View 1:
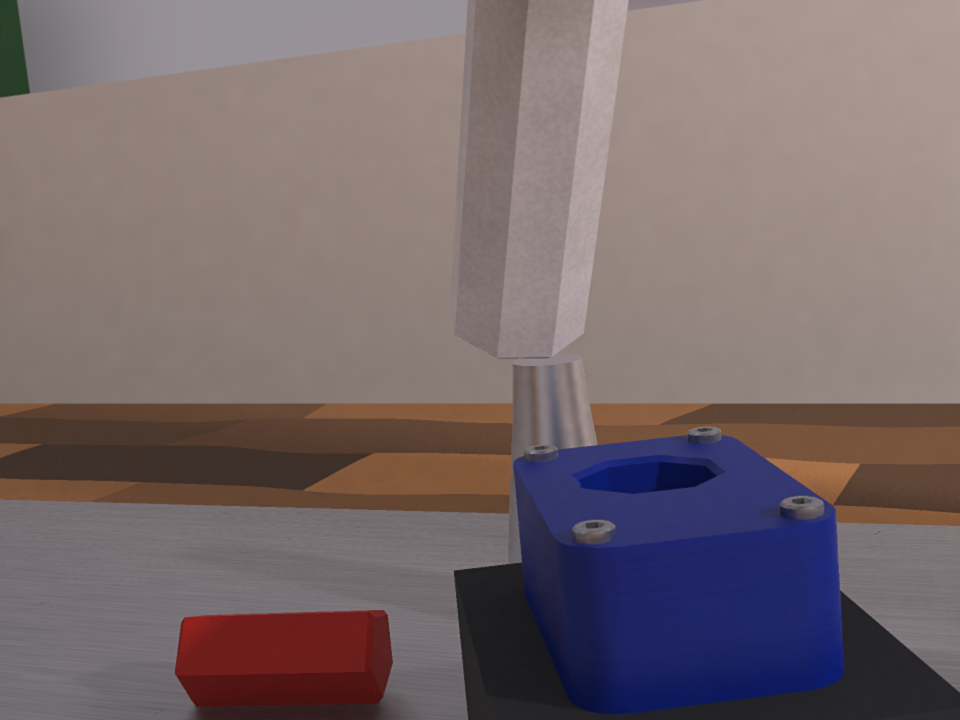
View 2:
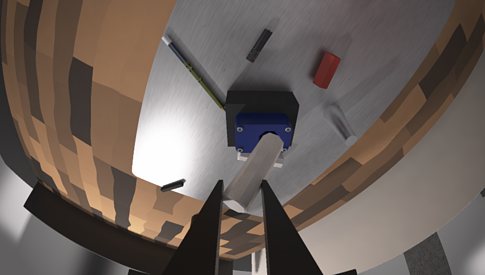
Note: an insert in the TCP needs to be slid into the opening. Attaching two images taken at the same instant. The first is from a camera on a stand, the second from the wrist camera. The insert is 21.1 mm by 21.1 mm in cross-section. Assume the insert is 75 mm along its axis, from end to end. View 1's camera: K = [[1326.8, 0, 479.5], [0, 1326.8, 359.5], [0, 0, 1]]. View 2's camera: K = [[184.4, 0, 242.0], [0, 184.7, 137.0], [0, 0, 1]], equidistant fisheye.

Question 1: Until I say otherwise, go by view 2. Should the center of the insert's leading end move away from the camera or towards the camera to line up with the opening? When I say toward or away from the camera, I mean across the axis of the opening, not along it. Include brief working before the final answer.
View 2: tip at (273, 141), opening at (269, 139)
View 1: tip at (515, 324), opening at (647, 473)
Let g be the gap along the axis, d the offset away from view 2's camera, and s the offset to the right in view 2
s ≈ 4.0 mm
In view 2 it looks 2.5 mm out along the axis: 0.64 g + 0.77 d - 0.01 s = 2.5
In view 1 it looks 25.7 mm out along the axis: 0.97 g + 0.11 d + 0.22 s = 25.7
Solving: g = 27.8 mm, d = -19.8 mm
Answer: Away
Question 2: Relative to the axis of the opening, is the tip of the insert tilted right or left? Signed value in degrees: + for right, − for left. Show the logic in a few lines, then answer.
Tip at (273, 141)
50 mm back along its center line: (249, 180)
If it were straight, that would be at (281, 182)
The difference has a component of 31.5 px left
At about 1.27 px/mm, that's 31.5 / 1.27 = 24.8 mm
Its rear end leans asin(24.8 / 50) = 30° that way, so its tip points right
Answer: 30
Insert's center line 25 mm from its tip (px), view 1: (528, 192)
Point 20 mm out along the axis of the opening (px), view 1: (638, 357)
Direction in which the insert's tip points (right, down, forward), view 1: [-0.06, 0.79, 0.60]
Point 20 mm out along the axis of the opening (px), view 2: (271, 151)
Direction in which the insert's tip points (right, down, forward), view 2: [0.49, -0.61, 0.62]
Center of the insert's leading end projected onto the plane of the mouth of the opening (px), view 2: (270, 125)
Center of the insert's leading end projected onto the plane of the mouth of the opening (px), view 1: (529, 487)
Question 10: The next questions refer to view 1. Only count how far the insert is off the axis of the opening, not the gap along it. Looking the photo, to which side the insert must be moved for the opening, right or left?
Right
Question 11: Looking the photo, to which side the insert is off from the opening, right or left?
Left
